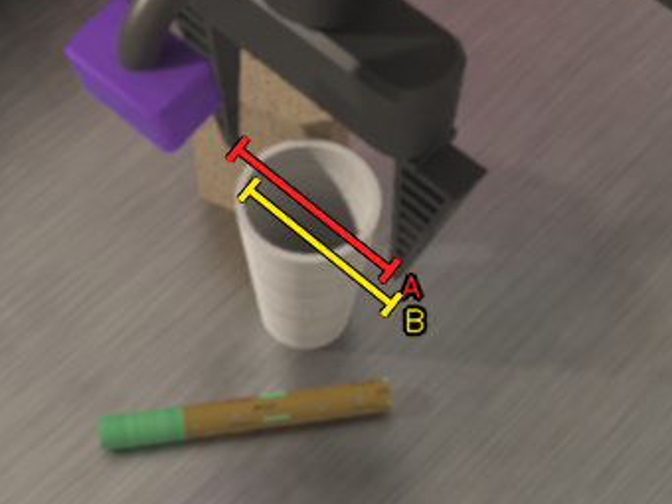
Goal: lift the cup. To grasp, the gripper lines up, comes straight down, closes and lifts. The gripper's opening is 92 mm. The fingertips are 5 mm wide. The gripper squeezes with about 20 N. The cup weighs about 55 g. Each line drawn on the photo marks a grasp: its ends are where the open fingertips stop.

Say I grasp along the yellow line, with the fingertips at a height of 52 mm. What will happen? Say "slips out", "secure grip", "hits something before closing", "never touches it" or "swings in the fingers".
secure grip
